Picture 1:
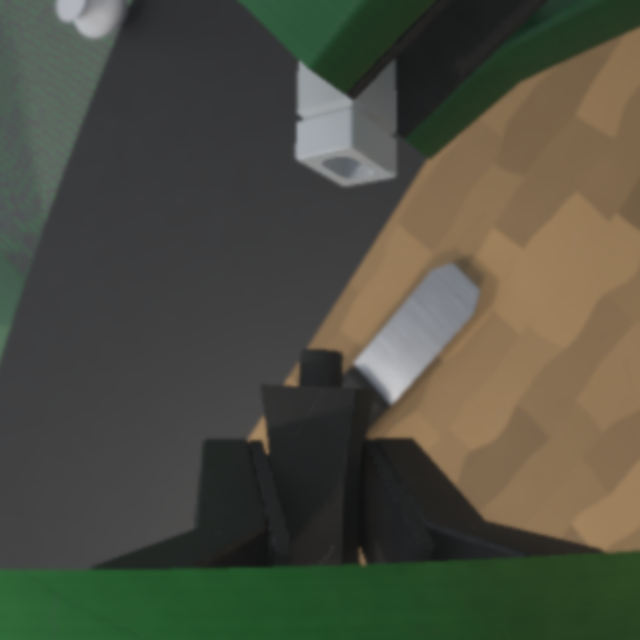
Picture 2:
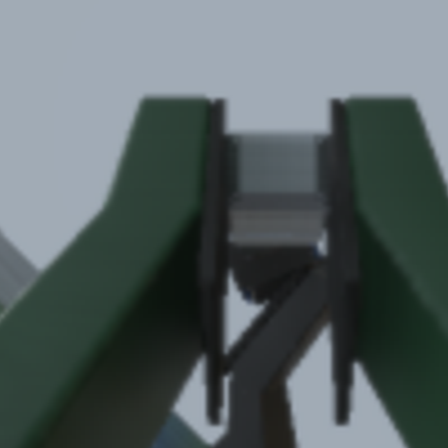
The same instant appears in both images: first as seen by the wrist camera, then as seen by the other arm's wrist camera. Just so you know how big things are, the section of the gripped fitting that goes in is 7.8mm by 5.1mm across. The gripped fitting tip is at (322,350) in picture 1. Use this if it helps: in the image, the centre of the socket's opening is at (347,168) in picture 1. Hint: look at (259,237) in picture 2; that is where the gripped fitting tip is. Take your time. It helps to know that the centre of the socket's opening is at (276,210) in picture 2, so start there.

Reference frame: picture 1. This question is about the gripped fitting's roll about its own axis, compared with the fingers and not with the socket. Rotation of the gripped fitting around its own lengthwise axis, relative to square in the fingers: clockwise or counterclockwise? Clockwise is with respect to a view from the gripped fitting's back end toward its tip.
counterclockwise
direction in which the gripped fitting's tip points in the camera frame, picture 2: [-0.09, -0.25, -0.97]
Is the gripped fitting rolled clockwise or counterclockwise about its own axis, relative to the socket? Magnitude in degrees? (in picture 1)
21° clockwise
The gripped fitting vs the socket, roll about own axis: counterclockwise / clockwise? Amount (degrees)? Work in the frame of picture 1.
21° clockwise
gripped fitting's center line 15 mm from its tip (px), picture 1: (317,460)
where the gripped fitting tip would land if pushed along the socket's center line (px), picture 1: (329,163)
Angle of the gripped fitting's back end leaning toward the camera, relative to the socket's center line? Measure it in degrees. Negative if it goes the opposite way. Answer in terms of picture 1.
-6
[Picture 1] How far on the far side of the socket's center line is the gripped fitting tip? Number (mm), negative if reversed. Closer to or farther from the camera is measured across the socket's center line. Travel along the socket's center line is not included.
-1.4
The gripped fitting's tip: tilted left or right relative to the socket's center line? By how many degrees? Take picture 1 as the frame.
1° left
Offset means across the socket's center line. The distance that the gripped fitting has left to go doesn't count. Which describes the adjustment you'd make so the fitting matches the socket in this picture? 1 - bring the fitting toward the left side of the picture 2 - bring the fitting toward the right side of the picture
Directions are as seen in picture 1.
2
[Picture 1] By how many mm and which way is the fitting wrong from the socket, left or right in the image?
2.6 mm left
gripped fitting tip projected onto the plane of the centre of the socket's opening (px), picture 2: (257,200)
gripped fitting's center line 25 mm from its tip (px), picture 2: (272,256)
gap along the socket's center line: 27.5 mm
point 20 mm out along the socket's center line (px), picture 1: (343,300)
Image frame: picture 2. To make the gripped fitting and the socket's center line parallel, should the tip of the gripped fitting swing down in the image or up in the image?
up
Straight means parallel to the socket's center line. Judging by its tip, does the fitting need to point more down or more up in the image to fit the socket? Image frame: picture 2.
up
